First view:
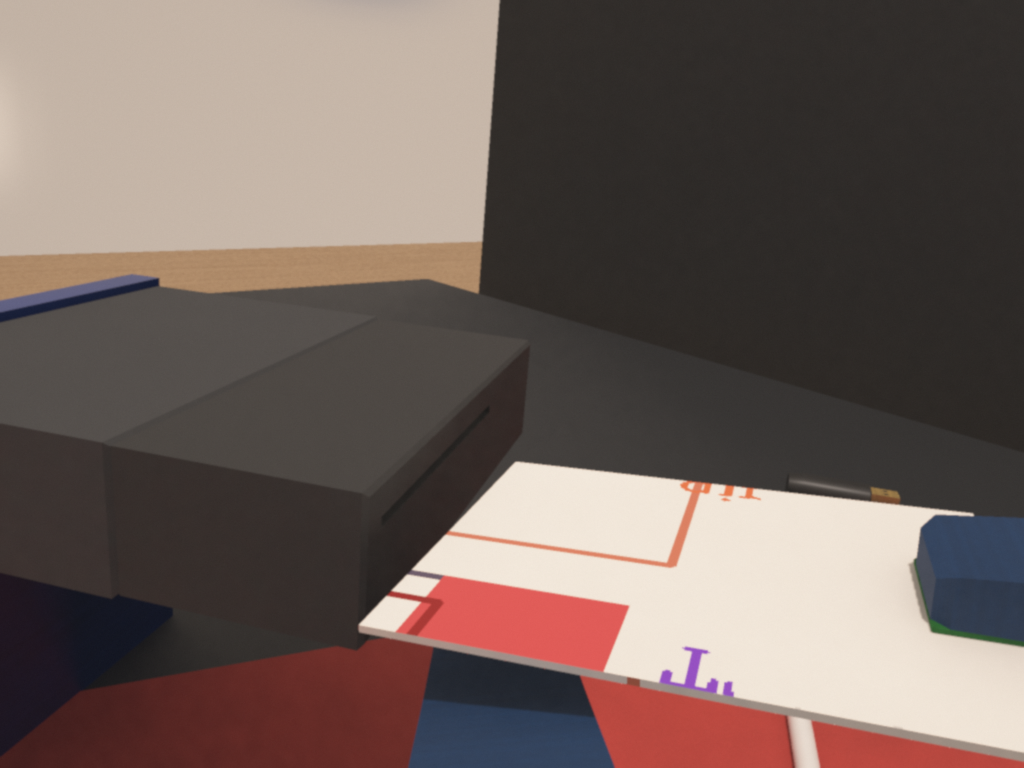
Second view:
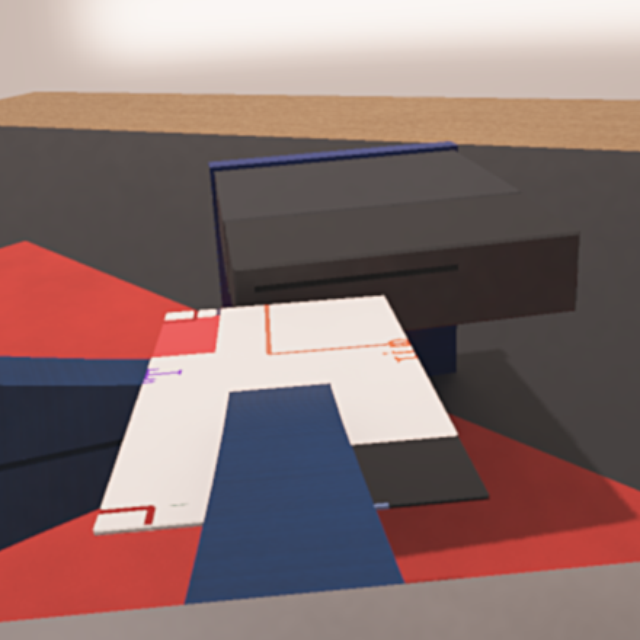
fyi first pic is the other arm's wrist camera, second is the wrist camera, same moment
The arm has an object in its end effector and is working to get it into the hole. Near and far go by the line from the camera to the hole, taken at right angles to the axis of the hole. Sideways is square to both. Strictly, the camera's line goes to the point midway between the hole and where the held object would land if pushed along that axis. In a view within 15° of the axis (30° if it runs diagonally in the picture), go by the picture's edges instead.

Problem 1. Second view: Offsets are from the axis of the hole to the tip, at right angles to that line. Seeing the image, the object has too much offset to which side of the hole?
The left

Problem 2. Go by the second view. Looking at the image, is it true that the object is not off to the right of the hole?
Yes

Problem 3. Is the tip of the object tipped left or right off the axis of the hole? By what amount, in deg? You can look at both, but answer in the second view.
3° right

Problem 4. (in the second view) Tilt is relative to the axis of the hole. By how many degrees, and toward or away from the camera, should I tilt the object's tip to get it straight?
7 degrees, toward the camera.

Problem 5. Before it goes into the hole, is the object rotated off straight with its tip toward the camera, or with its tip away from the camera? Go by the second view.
It's rotated with its tip away from the camera.

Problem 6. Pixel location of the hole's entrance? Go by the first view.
x=445, y=454

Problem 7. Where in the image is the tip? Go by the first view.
x=452, y=528

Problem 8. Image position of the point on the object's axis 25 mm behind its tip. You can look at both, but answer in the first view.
x=628, y=554

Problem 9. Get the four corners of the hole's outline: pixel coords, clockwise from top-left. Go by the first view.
x=489, y=404, x=488, y=413, x=382, y=526, x=383, y=514

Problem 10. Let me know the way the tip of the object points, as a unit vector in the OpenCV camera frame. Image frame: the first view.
[-0.95, -0.08, 0.32]

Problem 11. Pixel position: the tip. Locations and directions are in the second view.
x=276, y=306

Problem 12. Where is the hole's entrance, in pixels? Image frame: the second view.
x=358, y=278

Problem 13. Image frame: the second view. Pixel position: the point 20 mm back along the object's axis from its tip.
x=278, y=336

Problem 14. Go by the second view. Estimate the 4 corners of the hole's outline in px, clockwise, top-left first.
x=256, y=286, x=456, y=264, x=456, y=270, x=257, y=292

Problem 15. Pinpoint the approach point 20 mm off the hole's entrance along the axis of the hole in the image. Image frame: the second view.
x=376, y=309

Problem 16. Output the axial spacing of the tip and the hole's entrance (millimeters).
8.9

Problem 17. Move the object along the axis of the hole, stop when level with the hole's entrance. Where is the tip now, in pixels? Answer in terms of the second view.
x=272, y=292

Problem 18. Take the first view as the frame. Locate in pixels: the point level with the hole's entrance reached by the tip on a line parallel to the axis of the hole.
x=393, y=517

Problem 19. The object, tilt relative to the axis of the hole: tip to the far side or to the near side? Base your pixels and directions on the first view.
far side

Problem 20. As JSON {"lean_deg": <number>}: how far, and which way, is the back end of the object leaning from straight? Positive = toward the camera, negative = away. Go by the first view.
{"lean_deg": 7}
